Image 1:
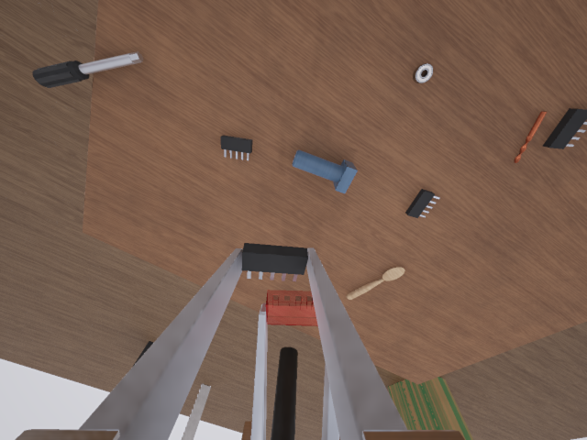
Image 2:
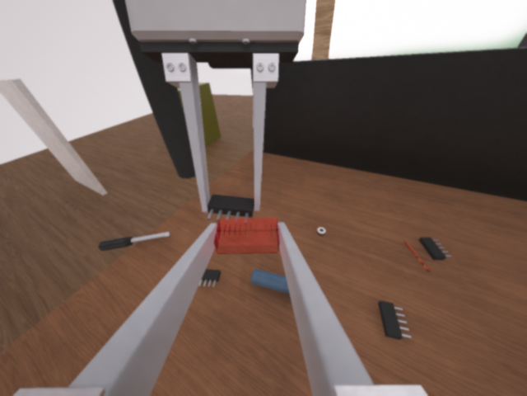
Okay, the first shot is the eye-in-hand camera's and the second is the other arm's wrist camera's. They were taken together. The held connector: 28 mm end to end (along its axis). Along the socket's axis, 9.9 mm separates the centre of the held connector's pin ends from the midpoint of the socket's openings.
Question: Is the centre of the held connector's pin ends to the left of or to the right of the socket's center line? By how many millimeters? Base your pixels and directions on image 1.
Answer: 19 mm left

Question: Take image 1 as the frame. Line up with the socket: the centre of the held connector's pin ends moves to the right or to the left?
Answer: right

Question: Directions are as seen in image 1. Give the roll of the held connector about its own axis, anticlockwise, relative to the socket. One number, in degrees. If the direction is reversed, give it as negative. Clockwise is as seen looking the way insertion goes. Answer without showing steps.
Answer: +3

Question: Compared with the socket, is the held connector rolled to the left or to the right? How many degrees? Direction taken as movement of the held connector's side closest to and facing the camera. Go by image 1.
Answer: 3 degrees right

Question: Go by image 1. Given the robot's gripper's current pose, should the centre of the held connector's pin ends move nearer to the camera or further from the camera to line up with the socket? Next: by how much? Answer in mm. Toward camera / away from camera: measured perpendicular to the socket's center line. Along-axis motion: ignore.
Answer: 8 mm nearer

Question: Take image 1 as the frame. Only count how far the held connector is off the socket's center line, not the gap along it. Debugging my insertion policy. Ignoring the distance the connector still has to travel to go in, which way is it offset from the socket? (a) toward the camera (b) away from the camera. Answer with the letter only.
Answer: b

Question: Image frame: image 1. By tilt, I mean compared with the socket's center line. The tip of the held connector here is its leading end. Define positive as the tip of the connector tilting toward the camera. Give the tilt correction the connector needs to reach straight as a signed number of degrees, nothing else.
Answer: 3

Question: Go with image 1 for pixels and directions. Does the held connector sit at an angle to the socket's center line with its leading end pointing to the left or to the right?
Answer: left

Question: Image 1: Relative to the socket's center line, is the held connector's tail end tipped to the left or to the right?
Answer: right

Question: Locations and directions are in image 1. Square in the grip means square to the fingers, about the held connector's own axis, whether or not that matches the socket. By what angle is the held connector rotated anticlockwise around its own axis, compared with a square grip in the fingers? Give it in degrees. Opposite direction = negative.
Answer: +2
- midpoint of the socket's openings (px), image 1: (298, 297)
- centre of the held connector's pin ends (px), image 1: (271, 278)
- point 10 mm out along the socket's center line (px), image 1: (299, 288)
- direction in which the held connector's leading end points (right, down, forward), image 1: [-0.13, 0.82, 0.56]
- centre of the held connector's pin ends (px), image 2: (226, 221)
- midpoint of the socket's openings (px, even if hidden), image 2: (248, 223)
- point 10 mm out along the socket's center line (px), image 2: (248, 214)
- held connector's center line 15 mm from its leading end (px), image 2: (230, 208)
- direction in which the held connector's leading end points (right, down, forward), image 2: [-0.12, 0.67, -0.73]
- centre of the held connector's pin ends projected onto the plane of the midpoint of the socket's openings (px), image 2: (225, 230)
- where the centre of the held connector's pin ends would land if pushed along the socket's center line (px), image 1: (272, 288)

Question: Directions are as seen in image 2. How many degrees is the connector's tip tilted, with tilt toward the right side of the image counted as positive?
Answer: -7°

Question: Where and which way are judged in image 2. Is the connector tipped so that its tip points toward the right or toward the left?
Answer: Its tip points toward the left.

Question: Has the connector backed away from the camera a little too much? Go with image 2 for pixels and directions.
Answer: Yes

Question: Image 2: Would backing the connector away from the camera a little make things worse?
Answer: Yes
